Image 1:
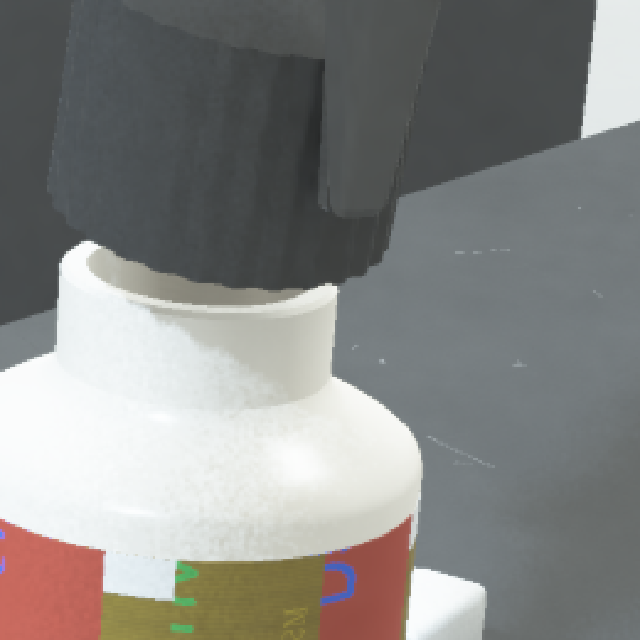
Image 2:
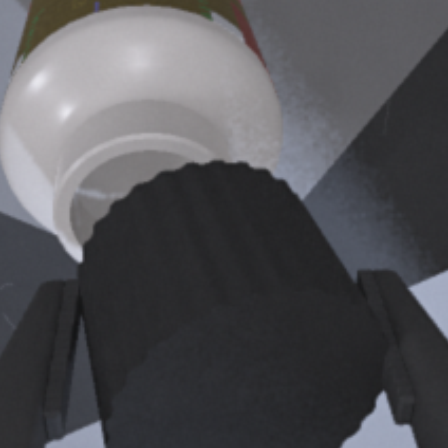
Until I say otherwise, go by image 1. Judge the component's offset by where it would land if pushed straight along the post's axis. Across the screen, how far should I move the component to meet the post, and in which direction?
1.5 mm to the left

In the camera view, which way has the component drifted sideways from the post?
To the right

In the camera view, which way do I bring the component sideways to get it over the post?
To the left

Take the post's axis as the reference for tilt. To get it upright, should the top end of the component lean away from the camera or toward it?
away

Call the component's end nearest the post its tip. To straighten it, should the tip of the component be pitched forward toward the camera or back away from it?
The tip should be pitched forward toward the camera.

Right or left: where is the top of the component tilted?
right

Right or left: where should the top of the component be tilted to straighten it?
left

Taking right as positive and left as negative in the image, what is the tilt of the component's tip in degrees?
-5°

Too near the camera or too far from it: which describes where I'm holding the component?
Too near the camera.

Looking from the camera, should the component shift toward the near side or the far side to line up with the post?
Far side

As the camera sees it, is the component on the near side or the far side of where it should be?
the near side
